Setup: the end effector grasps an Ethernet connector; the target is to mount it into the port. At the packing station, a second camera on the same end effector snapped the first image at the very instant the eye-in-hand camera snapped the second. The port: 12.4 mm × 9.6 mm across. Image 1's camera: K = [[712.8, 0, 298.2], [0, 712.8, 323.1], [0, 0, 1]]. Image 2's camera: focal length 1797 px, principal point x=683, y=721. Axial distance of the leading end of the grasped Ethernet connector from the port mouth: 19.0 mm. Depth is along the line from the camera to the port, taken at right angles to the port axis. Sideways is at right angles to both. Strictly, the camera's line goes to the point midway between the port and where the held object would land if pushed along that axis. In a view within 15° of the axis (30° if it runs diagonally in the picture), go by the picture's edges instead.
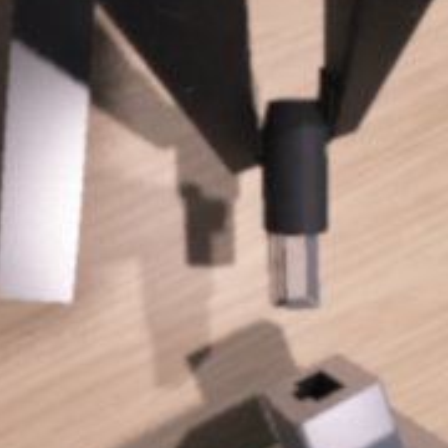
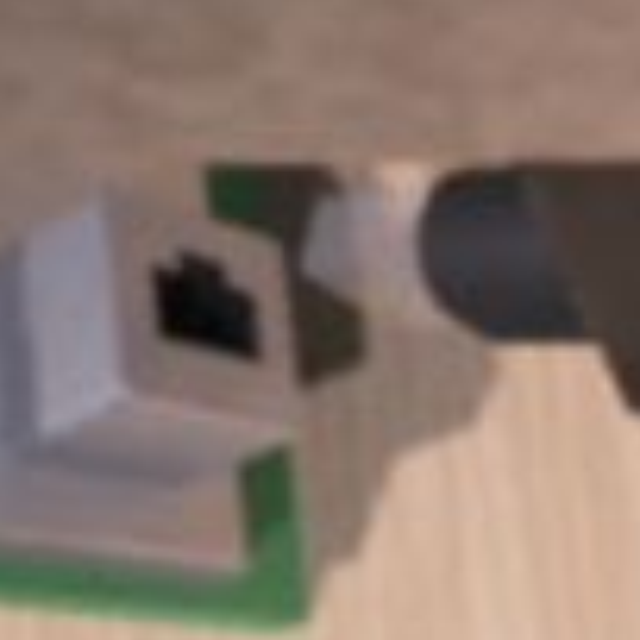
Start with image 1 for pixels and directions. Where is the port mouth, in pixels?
x=318, y=385

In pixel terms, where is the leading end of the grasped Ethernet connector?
x=297, y=303

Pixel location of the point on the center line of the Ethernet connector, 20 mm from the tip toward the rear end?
x=294, y=206

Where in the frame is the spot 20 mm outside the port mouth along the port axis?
x=289, y=303

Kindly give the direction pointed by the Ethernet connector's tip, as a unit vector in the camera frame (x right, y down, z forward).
[0.03, 0.97, 0.24]

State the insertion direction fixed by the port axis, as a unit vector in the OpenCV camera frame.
[0.32, 0.87, 0.37]

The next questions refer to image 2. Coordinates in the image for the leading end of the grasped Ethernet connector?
x=353, y=263

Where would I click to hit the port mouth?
x=207, y=314

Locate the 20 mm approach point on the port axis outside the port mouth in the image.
x=354, y=238

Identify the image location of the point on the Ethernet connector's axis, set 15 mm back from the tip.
x=479, y=259

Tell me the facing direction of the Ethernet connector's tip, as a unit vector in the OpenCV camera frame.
[-0.81, -0.12, 0.57]

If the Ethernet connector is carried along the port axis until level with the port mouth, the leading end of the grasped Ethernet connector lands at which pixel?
x=214, y=334

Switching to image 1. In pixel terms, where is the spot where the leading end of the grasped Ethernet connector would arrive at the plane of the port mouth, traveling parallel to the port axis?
x=325, y=380

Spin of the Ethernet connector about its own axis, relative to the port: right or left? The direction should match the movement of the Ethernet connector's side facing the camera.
left

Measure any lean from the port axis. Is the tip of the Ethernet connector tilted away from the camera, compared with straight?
No

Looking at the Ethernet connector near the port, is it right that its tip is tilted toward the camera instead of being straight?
Yes

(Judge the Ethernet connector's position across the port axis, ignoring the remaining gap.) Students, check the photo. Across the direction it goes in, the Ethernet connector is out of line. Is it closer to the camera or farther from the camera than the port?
Farther

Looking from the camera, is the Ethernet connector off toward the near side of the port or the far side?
Far side

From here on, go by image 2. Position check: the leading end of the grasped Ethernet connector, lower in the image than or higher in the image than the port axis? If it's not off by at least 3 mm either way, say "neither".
neither

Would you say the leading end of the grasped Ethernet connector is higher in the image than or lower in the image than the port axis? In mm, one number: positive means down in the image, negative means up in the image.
+1.9
